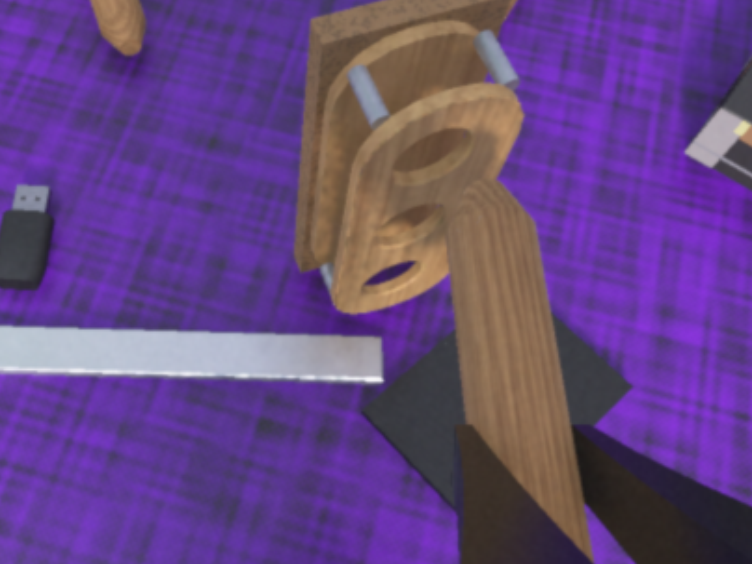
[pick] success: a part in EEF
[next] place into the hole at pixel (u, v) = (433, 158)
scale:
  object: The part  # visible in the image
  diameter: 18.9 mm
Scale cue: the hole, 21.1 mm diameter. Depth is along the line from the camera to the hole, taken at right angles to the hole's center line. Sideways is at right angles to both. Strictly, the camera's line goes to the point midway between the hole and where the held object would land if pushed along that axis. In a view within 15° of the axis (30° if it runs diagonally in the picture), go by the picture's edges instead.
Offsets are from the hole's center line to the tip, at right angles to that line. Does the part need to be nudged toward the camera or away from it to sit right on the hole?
Away from it
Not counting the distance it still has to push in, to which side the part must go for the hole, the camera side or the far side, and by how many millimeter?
To the far side, 12.9 mm.
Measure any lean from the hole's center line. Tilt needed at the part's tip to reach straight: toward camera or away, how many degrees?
Toward, 12°
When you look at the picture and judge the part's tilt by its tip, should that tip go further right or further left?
The tip should go further left.
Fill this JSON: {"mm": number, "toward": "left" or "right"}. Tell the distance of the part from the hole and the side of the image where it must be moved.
{"mm": 6.8, "toward": "left"}
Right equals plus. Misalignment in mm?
6.8 mm
